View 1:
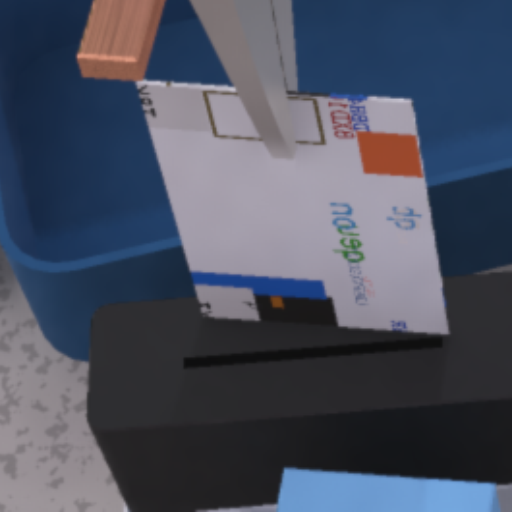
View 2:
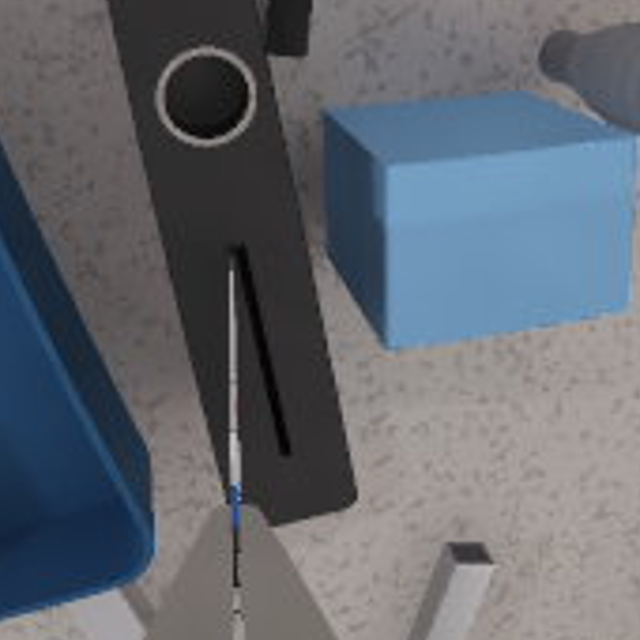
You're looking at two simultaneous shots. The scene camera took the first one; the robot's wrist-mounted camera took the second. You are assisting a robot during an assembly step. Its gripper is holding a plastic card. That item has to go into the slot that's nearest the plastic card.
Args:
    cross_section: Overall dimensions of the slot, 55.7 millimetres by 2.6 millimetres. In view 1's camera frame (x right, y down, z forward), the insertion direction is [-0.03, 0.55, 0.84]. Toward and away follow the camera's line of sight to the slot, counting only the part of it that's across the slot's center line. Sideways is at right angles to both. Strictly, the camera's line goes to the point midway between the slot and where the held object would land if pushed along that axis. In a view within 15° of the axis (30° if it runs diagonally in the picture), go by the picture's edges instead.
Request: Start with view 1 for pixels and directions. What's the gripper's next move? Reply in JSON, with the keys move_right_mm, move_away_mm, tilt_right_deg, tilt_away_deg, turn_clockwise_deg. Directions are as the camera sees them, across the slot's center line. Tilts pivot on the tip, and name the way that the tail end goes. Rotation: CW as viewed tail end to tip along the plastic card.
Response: {"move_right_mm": -4.3, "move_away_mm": -5.6, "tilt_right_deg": -2, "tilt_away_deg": -5, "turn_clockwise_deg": -10}
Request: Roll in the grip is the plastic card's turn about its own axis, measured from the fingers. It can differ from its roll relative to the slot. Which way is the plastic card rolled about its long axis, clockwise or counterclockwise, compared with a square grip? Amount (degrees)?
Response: 0.0°
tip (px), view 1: [326, 324]
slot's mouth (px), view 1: [313, 352]
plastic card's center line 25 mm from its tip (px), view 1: [312, 261]
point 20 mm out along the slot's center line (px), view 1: [301, 311]
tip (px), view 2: [233, 352]
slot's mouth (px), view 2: [264, 356]
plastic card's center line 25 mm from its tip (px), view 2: [234, 402]
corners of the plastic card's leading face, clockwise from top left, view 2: [228, 247], [232, 247], [238, 448], [234, 448]
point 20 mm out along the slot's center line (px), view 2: [276, 394]
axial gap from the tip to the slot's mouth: 0.4 mm
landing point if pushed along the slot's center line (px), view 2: [233, 351]
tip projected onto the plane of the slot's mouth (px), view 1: [326, 324]
